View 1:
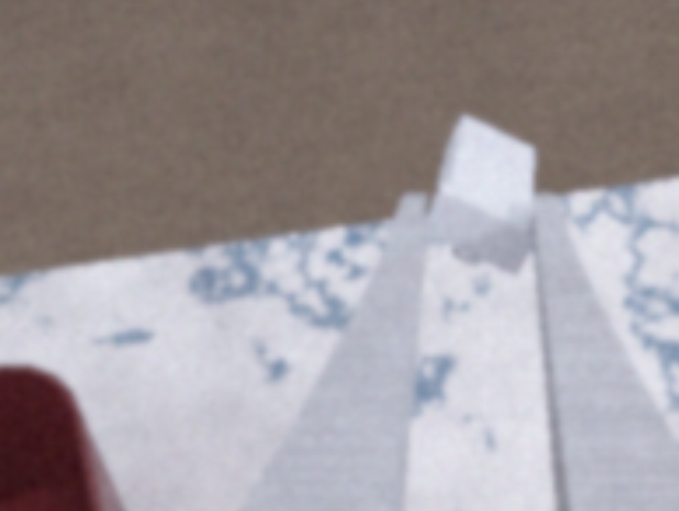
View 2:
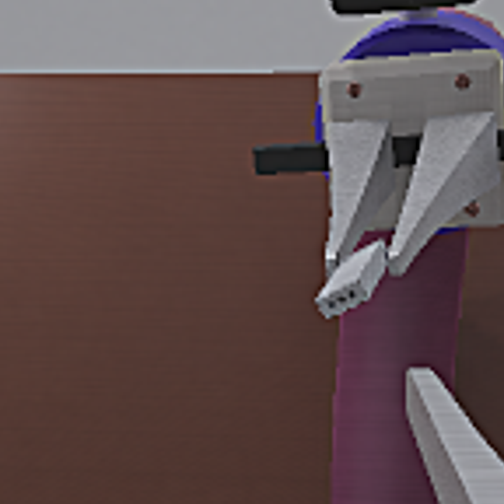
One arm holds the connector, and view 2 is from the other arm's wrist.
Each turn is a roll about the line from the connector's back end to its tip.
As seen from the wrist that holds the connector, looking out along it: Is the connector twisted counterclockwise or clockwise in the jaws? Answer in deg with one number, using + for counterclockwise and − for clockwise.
-25.9
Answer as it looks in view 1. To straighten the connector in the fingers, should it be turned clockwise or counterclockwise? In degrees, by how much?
counterclockwise, 25.9 deg
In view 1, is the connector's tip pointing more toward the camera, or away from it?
away
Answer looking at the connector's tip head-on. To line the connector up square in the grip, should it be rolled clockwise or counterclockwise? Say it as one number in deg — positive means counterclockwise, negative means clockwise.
-25.9
